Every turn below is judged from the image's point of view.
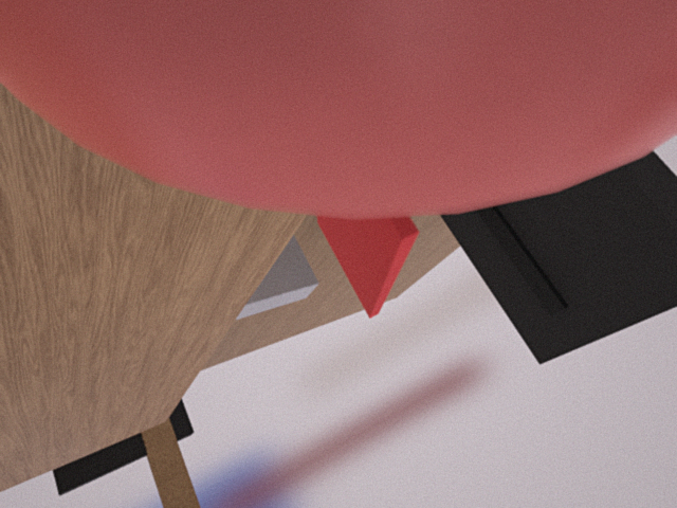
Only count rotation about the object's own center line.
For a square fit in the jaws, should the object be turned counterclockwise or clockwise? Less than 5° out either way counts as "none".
clockwise
